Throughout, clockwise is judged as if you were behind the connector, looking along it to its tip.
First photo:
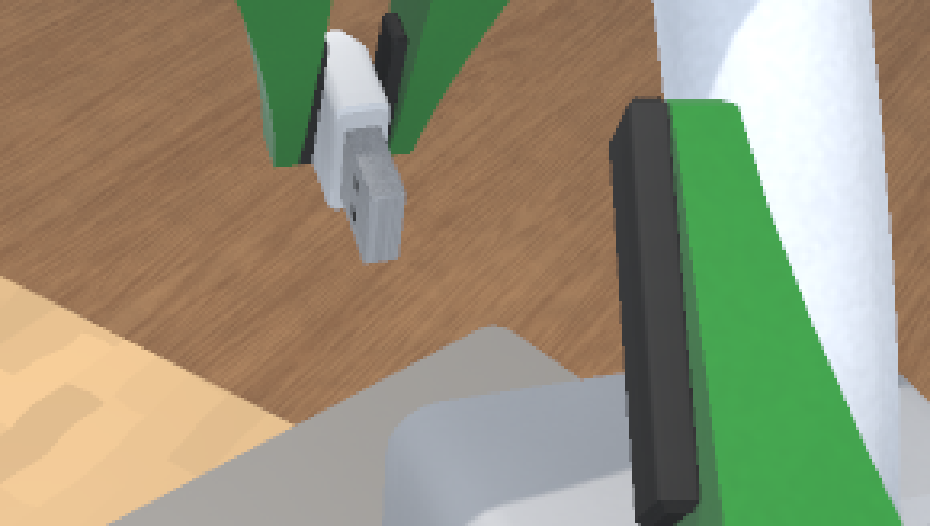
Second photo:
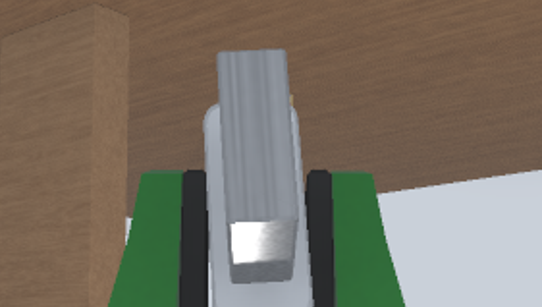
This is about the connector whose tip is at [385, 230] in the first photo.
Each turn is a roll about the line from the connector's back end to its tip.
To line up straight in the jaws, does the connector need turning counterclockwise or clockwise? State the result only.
counterclockwise
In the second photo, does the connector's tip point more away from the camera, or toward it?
toward
